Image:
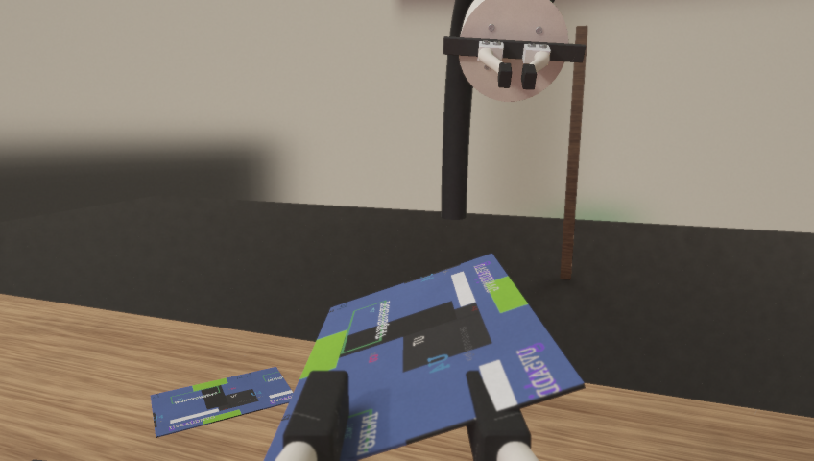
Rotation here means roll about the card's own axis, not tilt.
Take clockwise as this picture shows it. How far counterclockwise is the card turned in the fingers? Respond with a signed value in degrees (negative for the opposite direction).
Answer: 19.3
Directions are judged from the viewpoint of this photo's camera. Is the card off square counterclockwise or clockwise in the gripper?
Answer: counterclockwise
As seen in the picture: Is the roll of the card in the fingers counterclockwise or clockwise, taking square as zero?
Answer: counterclockwise
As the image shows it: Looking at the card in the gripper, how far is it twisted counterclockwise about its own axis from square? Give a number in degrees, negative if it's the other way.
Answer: 19.3
